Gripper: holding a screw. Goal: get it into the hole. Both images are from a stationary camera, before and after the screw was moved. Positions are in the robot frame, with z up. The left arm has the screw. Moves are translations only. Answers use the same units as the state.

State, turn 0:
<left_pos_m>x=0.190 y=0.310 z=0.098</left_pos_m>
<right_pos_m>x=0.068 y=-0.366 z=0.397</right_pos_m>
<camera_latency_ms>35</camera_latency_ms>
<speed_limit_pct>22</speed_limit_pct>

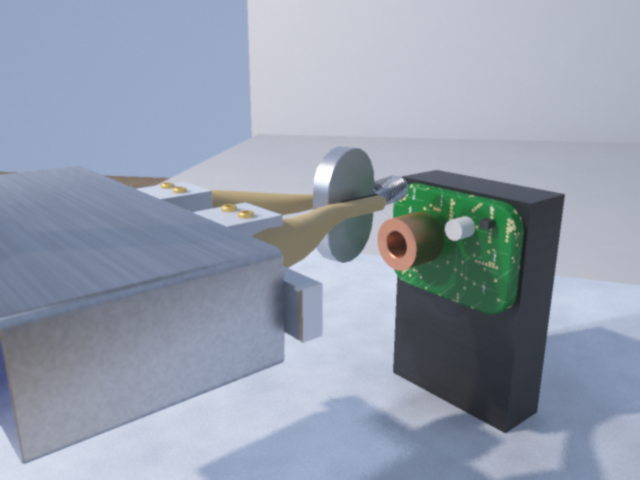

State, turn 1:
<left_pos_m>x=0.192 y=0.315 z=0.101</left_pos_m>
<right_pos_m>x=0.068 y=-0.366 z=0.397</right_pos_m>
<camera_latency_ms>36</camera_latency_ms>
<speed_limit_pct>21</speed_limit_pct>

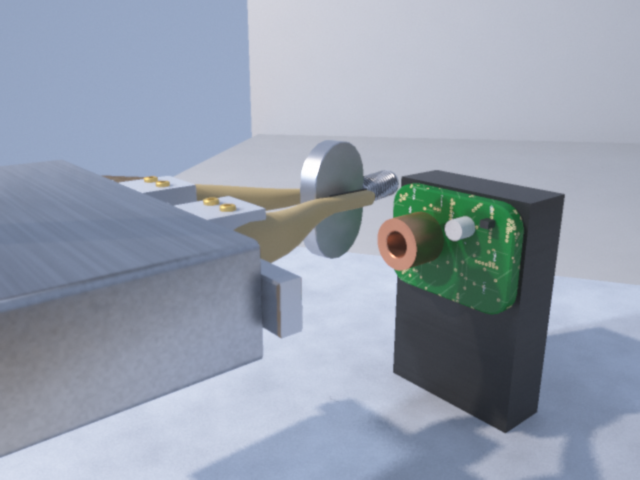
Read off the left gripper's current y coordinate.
0.315 m
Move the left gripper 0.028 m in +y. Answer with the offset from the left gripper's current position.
x=0.000 y=0.028 z=0.000
